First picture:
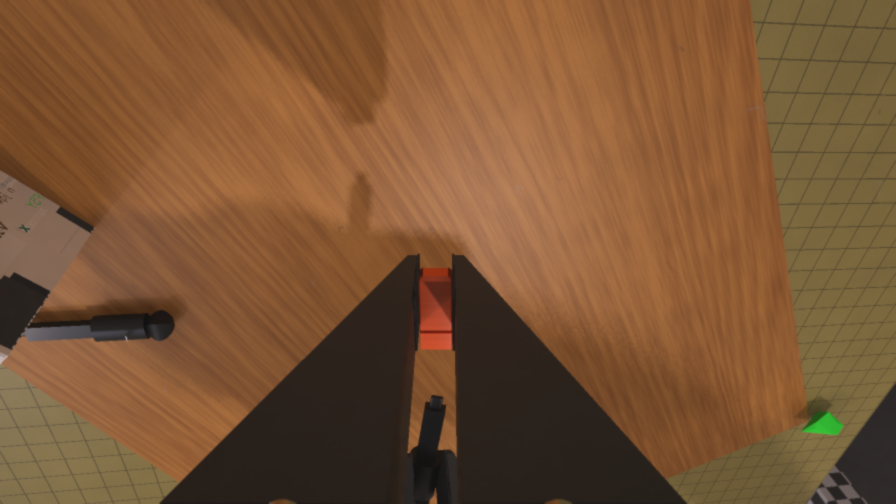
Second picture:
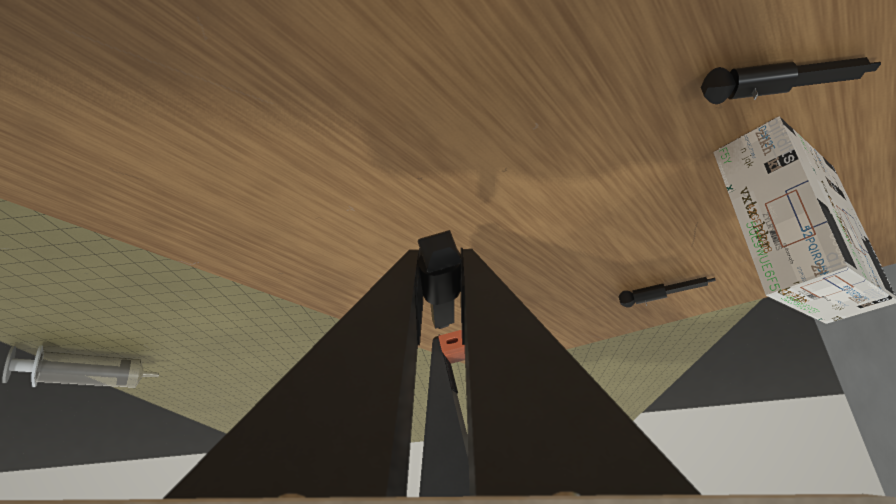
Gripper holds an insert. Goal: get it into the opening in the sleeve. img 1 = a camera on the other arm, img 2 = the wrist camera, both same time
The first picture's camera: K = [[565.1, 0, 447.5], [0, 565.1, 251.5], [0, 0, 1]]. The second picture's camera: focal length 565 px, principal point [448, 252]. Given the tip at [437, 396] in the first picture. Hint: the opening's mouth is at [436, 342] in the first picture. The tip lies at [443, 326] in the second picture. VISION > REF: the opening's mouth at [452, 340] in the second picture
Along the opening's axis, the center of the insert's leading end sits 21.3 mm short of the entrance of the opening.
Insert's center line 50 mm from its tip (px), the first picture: [418, 492]
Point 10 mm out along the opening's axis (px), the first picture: [436, 368]
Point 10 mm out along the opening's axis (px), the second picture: [448, 334]
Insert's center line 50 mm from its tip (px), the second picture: [439, 257]
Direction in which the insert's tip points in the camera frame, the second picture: [0.01, 0.47, 0.88]
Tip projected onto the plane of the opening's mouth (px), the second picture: [451, 340]
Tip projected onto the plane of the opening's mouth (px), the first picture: [436, 342]
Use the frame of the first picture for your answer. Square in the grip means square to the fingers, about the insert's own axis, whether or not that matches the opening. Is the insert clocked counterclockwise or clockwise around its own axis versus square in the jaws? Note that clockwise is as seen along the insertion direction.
Counterclockwise
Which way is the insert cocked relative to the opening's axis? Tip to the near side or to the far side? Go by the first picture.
Near side
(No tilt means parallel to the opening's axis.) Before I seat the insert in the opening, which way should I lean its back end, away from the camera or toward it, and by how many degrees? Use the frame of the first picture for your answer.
Toward the camera, by 4 degrees.
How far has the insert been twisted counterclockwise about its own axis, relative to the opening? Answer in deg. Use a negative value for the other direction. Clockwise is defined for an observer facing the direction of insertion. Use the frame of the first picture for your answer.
+5
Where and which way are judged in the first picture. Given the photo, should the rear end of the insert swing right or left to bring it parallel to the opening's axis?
Right
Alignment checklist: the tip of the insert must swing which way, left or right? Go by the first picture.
left
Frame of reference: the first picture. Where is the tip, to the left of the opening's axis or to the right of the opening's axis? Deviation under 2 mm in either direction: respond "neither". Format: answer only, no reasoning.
neither
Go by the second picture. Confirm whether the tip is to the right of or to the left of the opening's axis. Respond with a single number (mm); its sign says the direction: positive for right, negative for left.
0
